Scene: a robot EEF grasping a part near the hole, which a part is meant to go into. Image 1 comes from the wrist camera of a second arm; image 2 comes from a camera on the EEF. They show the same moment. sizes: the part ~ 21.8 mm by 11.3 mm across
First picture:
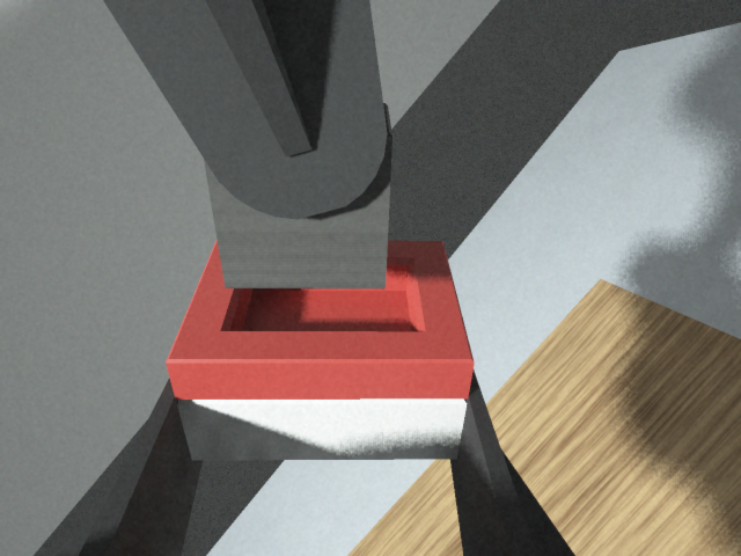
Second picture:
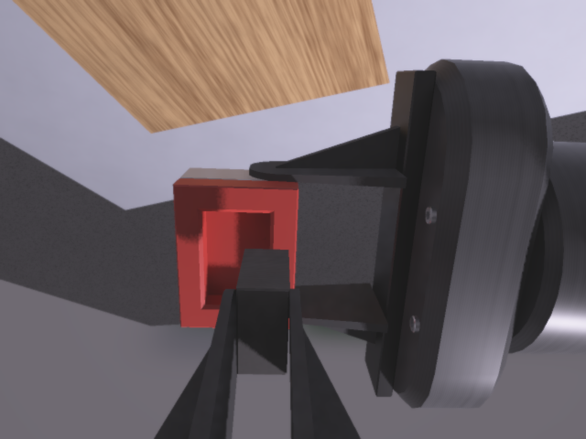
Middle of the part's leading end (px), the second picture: (266, 286)
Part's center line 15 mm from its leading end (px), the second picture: (263, 316)
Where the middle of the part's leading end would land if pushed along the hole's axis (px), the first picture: (311, 324)
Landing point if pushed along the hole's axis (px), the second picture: (267, 268)
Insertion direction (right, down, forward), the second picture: [-0.02, -0.32, 0.95]

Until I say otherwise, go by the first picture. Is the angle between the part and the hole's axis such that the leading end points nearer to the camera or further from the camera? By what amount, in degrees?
0°
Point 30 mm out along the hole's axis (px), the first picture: (321, 116)
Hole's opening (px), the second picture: (236, 261)

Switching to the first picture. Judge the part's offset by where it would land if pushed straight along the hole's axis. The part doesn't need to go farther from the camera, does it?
Yes, it does.

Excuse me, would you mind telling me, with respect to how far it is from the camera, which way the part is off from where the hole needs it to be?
Too near the camera

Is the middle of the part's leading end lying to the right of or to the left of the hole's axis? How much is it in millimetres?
3 mm left

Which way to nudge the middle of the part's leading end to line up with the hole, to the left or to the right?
Right
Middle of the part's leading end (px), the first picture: (308, 267)
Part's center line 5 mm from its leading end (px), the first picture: (307, 237)

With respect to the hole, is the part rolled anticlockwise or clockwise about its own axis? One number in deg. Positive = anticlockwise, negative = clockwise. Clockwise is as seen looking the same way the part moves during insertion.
0
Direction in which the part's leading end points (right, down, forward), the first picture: [-0.02, 0.82, 0.58]
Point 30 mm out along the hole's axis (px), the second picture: (222, 318)
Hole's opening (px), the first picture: (326, 290)
